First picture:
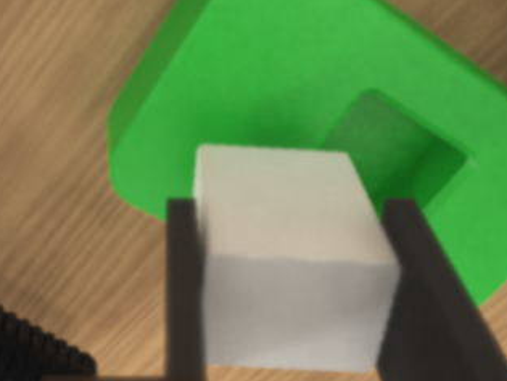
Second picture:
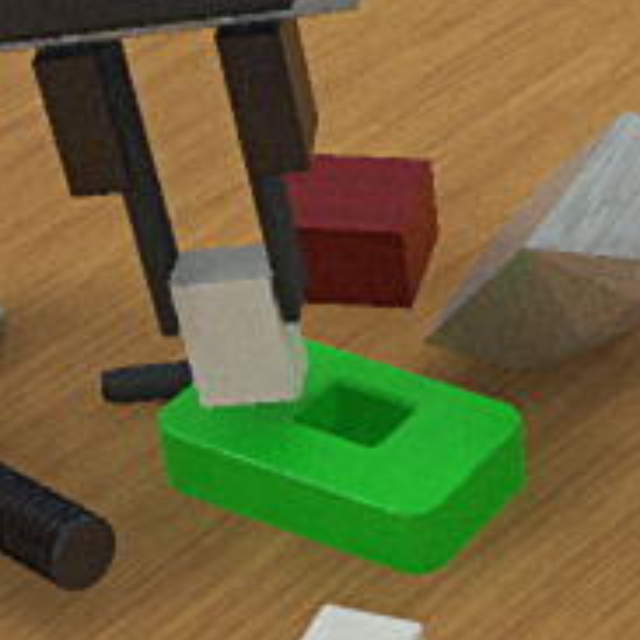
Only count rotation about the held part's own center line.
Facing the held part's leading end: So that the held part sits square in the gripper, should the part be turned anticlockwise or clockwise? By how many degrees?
3.5 degrees clockwise
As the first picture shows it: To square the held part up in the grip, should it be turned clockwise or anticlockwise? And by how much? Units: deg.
3.5 degrees anticlockwise
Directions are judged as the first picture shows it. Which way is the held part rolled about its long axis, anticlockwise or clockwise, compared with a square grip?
Clockwise
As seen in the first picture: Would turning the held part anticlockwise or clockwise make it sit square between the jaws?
Anticlockwise
